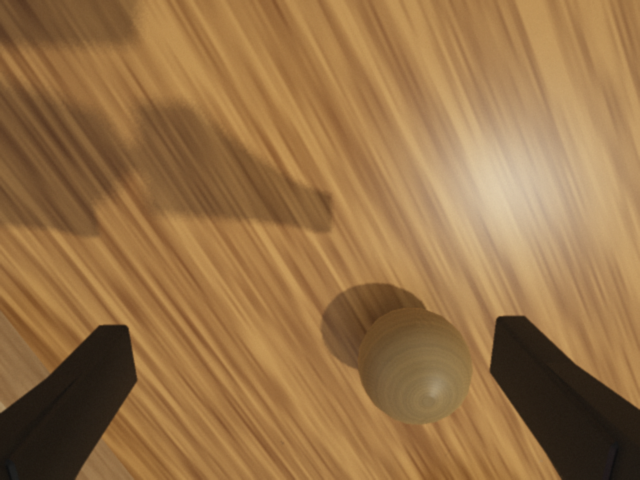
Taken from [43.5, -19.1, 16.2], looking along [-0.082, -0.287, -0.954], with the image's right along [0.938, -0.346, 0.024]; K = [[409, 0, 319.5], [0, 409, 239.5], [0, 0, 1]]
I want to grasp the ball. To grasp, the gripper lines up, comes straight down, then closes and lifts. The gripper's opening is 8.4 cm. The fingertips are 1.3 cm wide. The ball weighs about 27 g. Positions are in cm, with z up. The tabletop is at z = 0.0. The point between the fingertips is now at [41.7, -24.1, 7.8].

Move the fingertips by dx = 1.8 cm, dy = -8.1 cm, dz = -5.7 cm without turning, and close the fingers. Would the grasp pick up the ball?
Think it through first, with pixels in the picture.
Open fingertips: [319, 421] and [518, 415]
Their height above the table: 2.1 cm
Way in: clear.
The fingers overlap it by 0.8 cm from their tips.
They only catch its edge, so the first finger pushes it aside.
Answer: No

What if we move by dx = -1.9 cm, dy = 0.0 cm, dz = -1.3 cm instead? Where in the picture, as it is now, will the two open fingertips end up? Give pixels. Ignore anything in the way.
[89, 348] and [402, 341]
